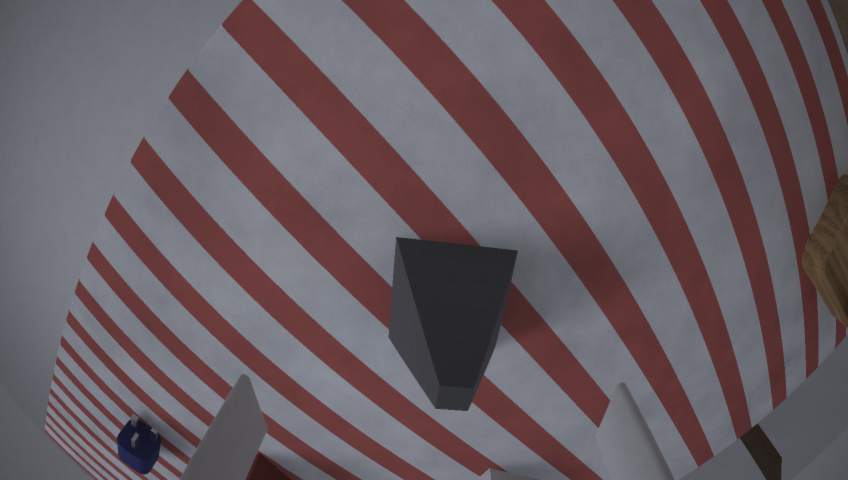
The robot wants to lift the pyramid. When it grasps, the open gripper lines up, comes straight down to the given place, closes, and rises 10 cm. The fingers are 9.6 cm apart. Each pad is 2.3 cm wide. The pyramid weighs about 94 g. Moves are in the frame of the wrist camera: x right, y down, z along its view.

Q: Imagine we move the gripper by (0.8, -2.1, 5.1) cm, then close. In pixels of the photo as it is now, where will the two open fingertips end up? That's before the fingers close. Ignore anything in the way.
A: (327, 305) and (572, 309)

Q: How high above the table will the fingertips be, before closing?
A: 4.6 cm

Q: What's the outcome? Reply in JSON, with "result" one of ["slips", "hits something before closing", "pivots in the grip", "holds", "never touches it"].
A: {"result": "holds"}
